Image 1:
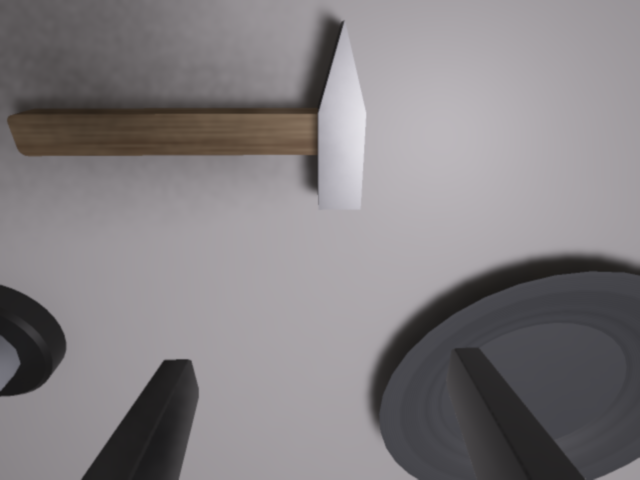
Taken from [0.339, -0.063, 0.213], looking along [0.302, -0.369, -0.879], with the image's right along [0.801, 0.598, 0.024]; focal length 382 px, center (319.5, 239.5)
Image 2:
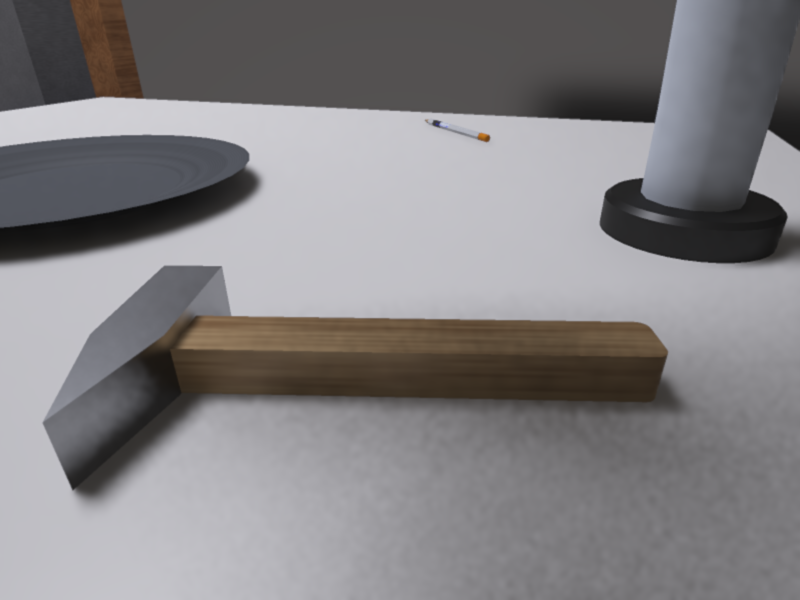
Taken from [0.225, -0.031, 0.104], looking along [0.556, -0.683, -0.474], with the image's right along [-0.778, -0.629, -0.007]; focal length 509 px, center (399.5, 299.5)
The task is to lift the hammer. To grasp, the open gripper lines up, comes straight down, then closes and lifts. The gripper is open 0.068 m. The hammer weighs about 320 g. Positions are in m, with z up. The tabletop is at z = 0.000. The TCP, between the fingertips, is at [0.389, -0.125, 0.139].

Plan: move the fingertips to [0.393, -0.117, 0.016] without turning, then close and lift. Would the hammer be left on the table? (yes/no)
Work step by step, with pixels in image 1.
Open fingertips: [269, 192] and [393, 187]
Their height above the table: 0.016 m
Way in: clear.
The fingers overlap it by 0.007 m from their tips.
Width at the pads: 0.023 m
Once gripped, the pads press on it head-on.
Weight: about 320 g
Center of mass: [322, 137], 0.029 m horizontally from the middle of where it's gripped
The pads can hold that.
Answer: no

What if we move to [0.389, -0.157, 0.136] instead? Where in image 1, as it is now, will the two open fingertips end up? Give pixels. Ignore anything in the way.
[148, 426] and [370, 417]

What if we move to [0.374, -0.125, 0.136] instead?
[149, 342] and [406, 332]

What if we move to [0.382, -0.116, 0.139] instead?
[188, 344] and [454, 334]

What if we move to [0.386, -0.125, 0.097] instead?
[218, 279] and [405, 272]

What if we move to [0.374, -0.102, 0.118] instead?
[206, 245] and [446, 236]

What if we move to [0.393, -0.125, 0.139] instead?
[208, 381] and [458, 371]

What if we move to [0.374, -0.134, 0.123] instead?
[152, 329] and [376, 320]
